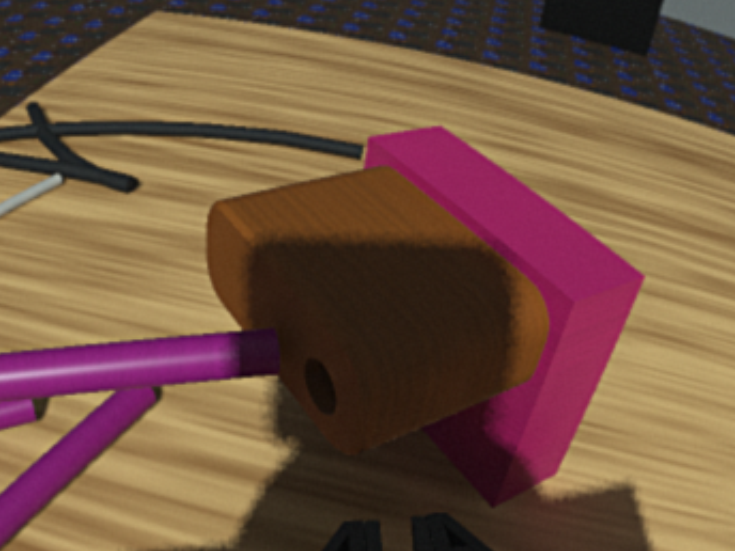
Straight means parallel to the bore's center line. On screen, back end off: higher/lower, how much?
Higher, 14°
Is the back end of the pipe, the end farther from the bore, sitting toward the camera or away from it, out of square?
Away from it
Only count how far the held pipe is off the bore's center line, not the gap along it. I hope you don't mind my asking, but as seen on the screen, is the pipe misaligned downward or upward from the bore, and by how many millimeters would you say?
Upward, 8.8 mm
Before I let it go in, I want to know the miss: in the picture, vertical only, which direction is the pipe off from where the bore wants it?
Up
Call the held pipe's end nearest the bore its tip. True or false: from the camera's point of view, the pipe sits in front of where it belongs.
False
